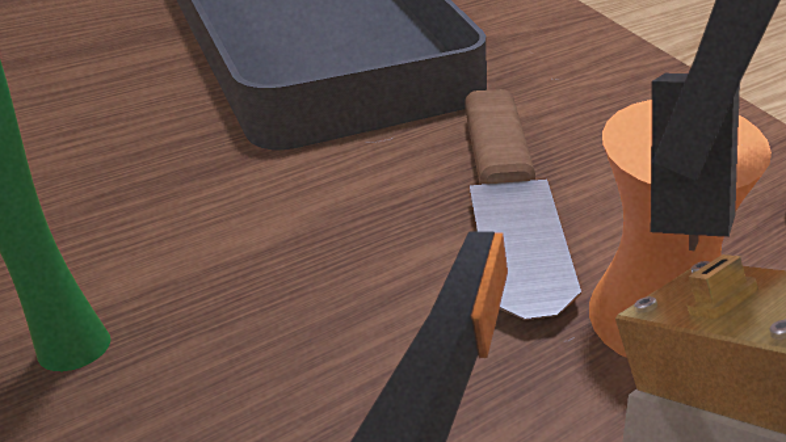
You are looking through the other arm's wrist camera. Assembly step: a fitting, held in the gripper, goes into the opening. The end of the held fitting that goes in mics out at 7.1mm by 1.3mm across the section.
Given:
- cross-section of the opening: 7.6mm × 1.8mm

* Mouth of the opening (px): (714, 266)
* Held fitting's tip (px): (693, 246)
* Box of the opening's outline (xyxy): [700, 258, 728, 274]
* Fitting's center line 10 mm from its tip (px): (694, 201)
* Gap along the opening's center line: 6 mm
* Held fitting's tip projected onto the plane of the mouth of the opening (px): (700, 269)

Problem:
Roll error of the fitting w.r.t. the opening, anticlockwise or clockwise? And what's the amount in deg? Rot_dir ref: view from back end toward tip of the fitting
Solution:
Anticlockwise, 36°

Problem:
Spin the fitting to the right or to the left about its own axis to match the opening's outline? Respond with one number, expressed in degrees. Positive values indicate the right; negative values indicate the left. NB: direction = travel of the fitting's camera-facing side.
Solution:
-36

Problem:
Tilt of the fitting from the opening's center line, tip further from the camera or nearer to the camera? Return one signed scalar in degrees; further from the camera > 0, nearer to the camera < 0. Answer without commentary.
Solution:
-1

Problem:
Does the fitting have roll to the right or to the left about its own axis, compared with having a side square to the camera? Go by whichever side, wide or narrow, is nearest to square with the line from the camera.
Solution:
Left

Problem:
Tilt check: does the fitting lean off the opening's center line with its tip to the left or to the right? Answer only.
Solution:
Left

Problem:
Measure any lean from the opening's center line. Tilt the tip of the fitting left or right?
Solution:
Right

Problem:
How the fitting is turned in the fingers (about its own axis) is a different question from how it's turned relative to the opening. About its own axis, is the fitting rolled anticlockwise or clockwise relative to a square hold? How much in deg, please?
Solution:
Clockwise, 2°

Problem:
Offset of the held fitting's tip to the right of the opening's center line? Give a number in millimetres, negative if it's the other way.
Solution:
-3

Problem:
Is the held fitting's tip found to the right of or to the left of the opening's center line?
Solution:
Left
